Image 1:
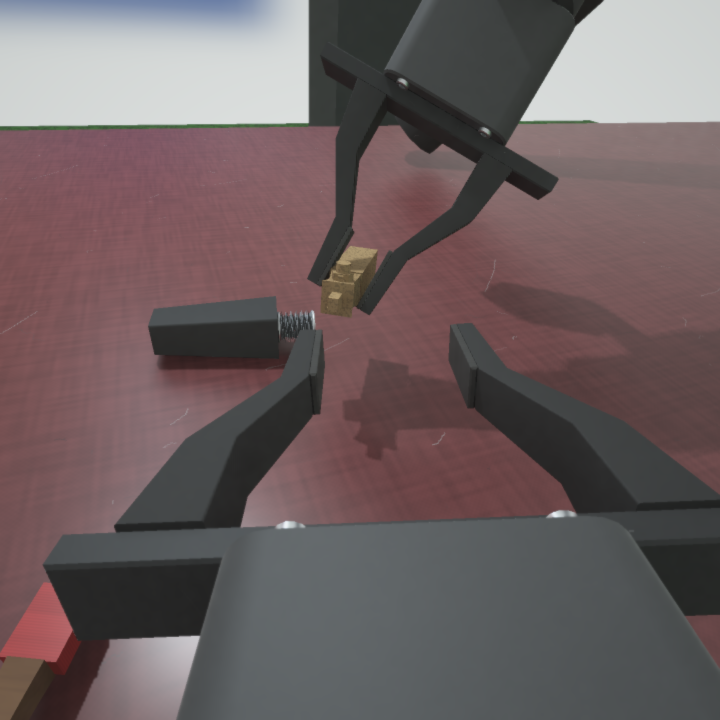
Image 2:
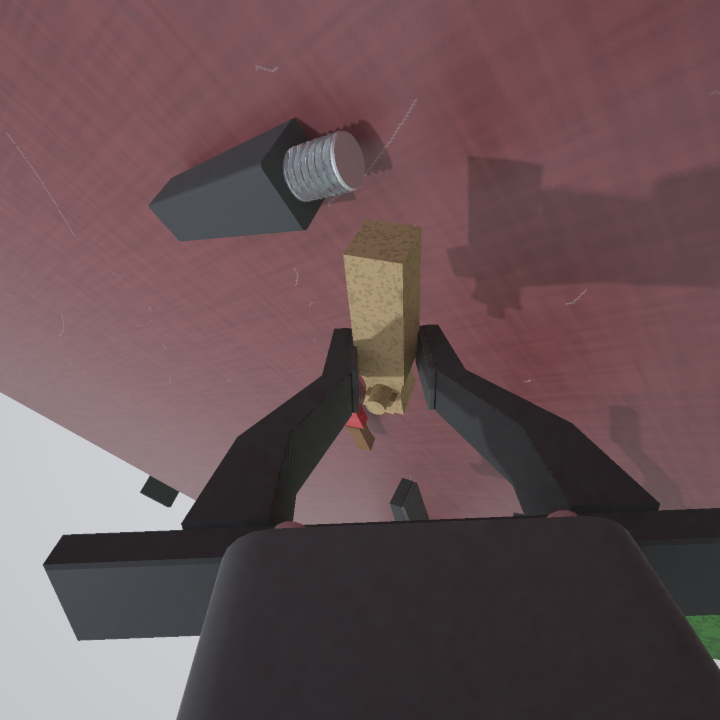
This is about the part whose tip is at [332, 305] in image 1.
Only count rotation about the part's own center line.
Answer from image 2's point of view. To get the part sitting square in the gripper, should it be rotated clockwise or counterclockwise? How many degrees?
22° counterclockwise
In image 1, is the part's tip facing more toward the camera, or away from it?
toward
